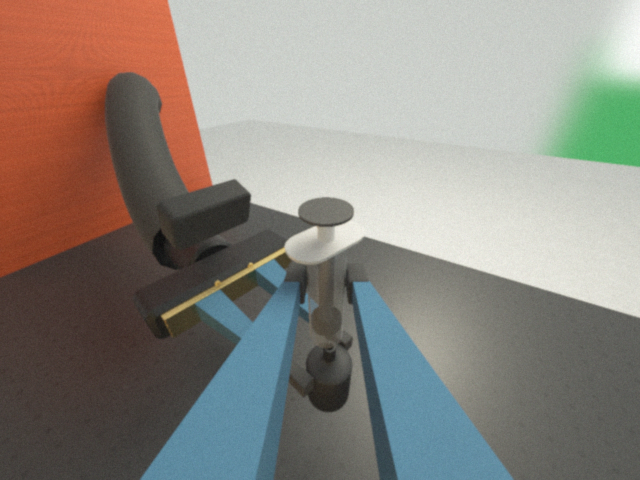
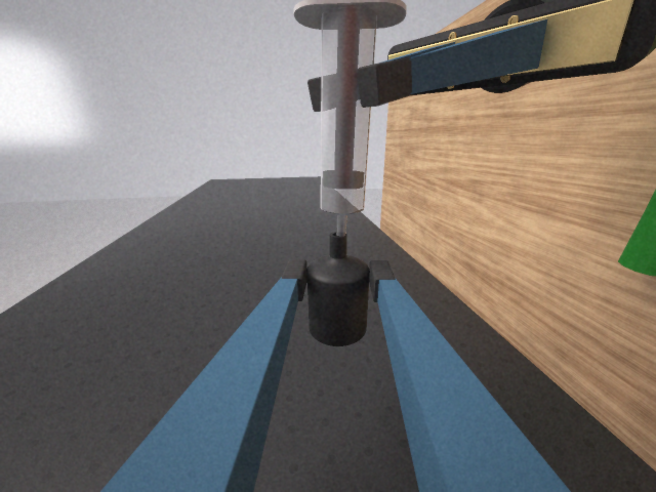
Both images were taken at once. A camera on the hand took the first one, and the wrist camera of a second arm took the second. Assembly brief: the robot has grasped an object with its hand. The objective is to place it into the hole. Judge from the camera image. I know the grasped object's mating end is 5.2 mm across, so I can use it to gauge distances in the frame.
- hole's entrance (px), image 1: (329, 346)
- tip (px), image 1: (326, 345)
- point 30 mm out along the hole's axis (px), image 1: (330, 315)
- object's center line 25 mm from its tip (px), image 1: (326, 321)
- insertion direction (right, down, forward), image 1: [-0.01, 0.83, 0.55]
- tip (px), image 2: (341, 234)
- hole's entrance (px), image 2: (338, 234)
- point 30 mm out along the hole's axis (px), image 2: (338, 171)
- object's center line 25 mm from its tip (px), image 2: (343, 182)
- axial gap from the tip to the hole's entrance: 0.3 mm
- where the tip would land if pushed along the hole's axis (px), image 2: (341, 235)
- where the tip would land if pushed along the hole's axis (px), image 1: (326, 346)
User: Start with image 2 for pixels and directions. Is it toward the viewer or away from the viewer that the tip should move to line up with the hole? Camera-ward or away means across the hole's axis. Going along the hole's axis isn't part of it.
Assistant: away
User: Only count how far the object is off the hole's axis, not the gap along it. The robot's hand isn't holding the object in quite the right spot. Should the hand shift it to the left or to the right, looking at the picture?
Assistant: It should shift it to the left.
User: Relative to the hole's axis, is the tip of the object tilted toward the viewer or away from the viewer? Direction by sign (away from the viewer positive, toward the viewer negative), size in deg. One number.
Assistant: 0
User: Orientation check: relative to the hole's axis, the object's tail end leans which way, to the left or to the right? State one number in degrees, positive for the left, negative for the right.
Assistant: -1
